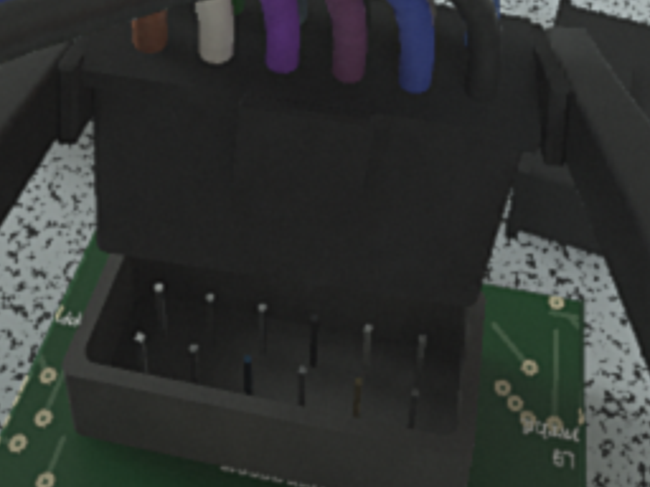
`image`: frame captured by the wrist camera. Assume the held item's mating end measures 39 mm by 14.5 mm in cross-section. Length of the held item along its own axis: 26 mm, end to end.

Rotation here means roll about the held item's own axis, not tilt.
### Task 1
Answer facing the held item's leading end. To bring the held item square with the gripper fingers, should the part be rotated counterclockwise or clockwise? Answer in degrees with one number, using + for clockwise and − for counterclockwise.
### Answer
4
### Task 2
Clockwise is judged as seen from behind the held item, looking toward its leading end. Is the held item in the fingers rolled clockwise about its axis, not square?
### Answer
yes
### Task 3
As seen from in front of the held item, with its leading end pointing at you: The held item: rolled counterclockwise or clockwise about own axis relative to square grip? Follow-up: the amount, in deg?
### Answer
4° counterclockwise
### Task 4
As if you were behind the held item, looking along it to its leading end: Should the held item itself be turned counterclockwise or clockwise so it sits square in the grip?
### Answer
counterclockwise
